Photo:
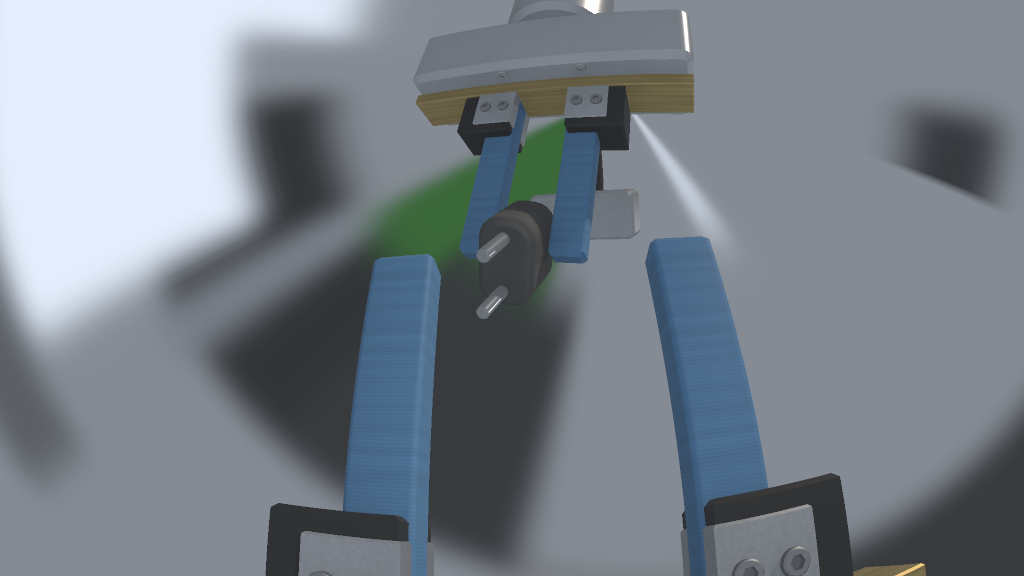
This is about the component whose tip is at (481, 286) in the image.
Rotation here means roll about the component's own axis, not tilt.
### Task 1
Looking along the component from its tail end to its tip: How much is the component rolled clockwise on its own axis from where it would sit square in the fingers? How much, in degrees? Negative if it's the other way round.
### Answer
-7.7
